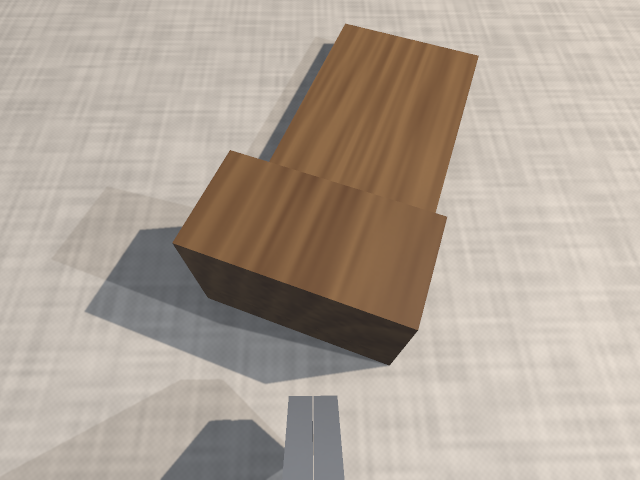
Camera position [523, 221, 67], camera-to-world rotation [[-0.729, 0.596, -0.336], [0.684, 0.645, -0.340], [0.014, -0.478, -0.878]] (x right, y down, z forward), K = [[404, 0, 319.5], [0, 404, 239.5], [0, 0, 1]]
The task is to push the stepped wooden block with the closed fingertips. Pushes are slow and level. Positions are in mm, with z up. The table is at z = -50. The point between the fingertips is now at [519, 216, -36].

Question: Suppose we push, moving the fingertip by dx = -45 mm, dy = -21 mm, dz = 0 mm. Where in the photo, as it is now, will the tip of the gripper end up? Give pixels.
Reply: [379, 251]

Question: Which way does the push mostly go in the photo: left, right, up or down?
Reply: up

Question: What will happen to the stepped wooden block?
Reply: It slides, and turns counterclockwise by about 15° (seen from above).

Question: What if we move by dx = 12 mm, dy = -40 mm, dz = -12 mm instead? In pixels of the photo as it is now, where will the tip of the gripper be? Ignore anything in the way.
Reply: [187, 351]
